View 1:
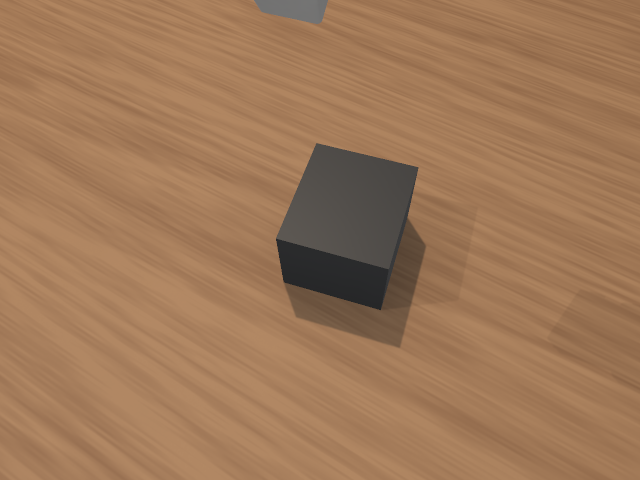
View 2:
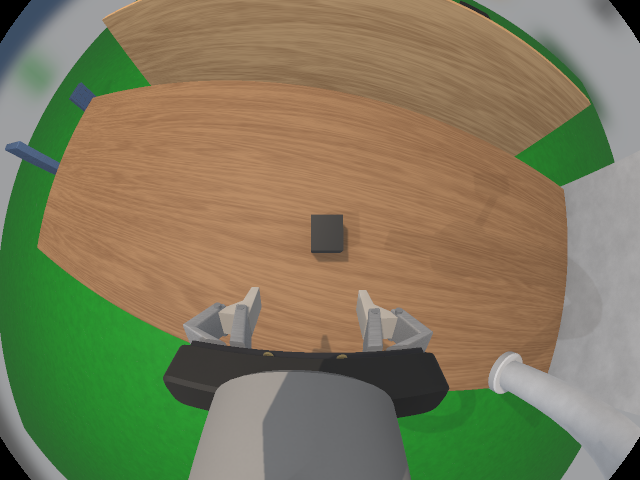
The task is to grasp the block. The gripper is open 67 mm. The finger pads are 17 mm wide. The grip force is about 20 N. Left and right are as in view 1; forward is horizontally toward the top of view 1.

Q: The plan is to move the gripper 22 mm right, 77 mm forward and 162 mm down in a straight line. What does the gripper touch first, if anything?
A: The block
